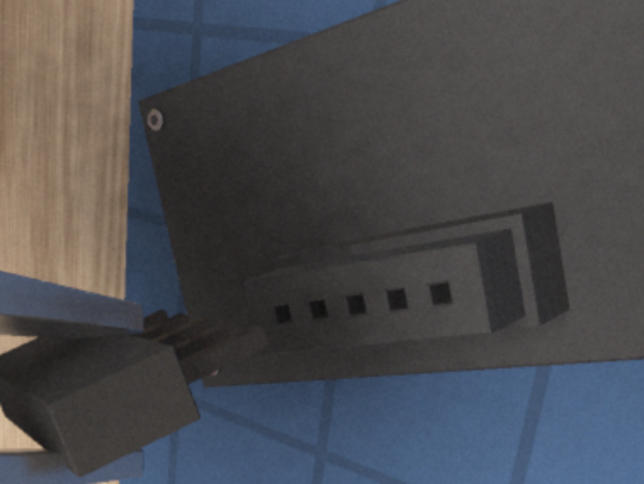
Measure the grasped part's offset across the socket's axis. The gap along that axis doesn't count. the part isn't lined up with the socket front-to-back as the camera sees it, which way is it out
forward, toward the camera

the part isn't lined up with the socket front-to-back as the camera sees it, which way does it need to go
back, away from the camera

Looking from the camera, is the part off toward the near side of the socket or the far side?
Near side

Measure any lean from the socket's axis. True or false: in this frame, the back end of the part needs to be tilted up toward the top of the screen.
True

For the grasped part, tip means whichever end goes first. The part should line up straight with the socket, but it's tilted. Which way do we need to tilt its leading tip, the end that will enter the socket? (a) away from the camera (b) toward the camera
a

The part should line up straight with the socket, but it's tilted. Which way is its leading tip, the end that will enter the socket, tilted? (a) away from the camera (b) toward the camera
b

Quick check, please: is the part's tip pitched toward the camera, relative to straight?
Yes

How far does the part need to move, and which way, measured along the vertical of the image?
5.4 mm toward the bottom

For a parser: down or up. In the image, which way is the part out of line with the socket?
up

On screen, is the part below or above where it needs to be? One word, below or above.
above
